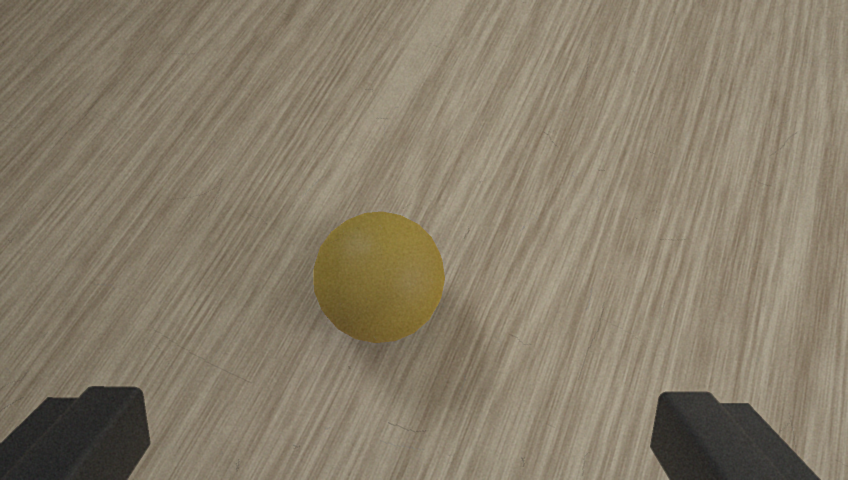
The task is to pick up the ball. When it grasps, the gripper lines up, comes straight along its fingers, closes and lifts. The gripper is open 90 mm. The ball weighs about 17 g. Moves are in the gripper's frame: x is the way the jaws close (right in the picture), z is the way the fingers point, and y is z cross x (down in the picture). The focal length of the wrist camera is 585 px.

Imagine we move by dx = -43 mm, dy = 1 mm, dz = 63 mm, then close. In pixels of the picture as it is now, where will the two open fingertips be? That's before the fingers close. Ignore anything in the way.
[87, 281] and [413, 285]

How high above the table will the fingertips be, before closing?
24 mm

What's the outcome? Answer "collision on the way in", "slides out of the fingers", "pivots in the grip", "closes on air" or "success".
collision on the way in

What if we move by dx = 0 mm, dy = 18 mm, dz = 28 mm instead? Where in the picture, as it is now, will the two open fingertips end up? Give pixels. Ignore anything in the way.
[208, 410] and [595, 413]

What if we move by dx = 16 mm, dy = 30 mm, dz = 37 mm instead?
[287, 428] and [638, 430]

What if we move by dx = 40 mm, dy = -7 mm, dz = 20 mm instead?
[382, 329] and [809, 334]

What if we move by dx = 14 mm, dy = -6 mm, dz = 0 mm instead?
[226, 389] and [736, 393]

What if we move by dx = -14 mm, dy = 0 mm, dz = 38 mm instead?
[157, 320] and [535, 324]
